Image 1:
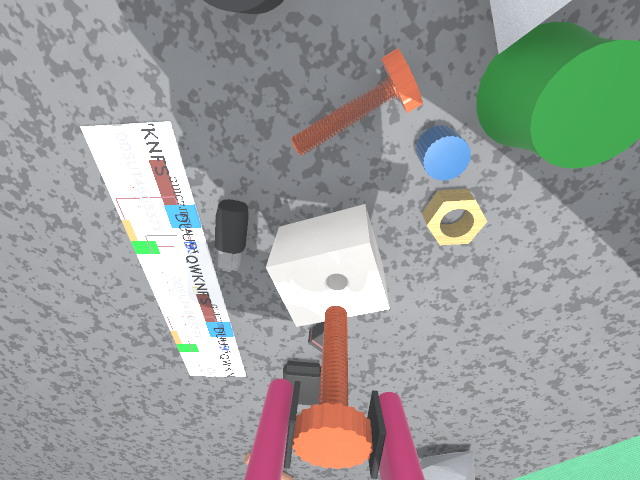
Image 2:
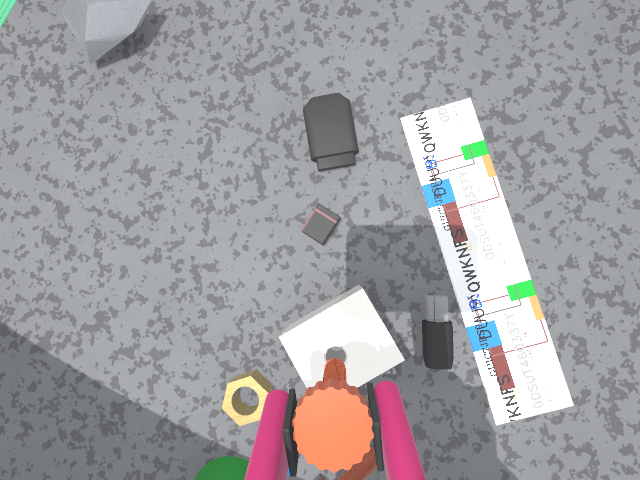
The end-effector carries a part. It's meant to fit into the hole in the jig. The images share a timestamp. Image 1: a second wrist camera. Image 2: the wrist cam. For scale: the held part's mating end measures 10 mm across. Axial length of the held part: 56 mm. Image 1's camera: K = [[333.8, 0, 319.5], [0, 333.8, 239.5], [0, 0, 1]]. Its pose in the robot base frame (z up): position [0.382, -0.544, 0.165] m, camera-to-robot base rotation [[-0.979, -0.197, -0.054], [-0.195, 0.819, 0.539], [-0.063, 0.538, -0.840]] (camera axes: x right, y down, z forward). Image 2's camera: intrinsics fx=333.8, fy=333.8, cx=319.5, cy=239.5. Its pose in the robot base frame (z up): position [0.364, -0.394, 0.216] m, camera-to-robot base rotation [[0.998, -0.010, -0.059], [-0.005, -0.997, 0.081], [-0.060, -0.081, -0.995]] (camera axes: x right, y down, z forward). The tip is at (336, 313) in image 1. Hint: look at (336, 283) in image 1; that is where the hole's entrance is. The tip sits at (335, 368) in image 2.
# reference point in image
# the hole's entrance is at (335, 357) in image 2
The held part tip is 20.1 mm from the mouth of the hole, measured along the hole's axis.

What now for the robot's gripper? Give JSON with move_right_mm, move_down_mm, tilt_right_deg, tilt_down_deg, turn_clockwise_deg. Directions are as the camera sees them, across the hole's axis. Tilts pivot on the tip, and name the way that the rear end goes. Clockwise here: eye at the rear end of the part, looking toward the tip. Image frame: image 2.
{"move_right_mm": 0.0, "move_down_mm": 0.0, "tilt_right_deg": 0, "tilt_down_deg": -1, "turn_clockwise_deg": 0}
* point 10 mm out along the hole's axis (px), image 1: (336, 297)
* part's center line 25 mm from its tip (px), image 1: (334, 360)
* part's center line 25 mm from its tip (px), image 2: (334, 389)
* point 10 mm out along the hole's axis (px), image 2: (335, 362)
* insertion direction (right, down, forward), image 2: [0.06, 0.08, 0.99]
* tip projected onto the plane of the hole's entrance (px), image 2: (335, 357)
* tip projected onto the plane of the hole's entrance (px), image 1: (337, 283)
